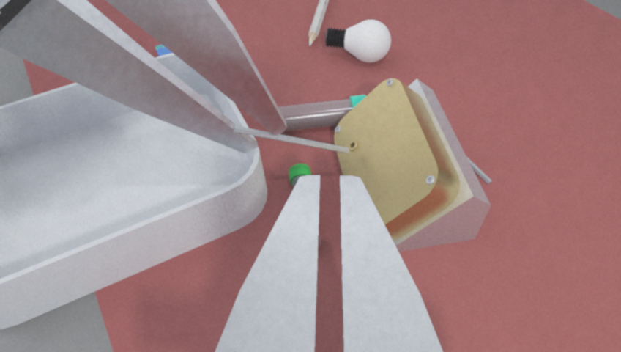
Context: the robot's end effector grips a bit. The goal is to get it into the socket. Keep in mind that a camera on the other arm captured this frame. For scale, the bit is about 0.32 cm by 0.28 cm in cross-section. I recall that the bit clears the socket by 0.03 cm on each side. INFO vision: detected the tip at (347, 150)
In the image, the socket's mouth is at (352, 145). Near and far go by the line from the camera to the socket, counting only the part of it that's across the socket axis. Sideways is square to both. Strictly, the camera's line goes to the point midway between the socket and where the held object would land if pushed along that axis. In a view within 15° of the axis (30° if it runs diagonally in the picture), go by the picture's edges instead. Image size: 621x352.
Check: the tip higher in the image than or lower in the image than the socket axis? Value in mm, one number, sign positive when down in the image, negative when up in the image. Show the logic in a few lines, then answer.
Tip at (347, 150), socket at (352, 145)
Gap along the axis ≈ 5.1 mm
Pushed straight in, it lands at (354, 153)
Its miss has a component of 7.1 px down in the image
Scale that way ≈ 1.84 px/mm
Offset = 7.1 / 1.84 = 3.9 mm
Answer: 3.9
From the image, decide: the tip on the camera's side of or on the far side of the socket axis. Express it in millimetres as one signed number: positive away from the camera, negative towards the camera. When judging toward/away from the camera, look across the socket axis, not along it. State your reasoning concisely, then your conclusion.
Tip at (347, 150), socket at (352, 145)
Gap along the axis ≈ 5.1 mm
Pushed straight in, it lands at (354, 153)
Its miss has a component of 5.8 px towards the camera
Scale that way ≈ 1.16 px/mm
Offset = 5.8 / 1.16 = 5.0 mm
Answer: -5.0
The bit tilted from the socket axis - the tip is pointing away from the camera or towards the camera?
towards
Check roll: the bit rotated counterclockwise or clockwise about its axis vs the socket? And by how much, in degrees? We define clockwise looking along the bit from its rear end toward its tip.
Unclear from this view: probably between 43° clockwise and 20° counterclockwise. I'd look again from closer, or from another side.
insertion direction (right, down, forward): [0.75, 0.31, 0.59]
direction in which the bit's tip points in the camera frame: [0.89, 0.14, 0.43]
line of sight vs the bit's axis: 61°
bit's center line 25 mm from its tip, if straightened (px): (313, 133)
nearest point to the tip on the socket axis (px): (346, 141)
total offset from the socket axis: 6.3 mm
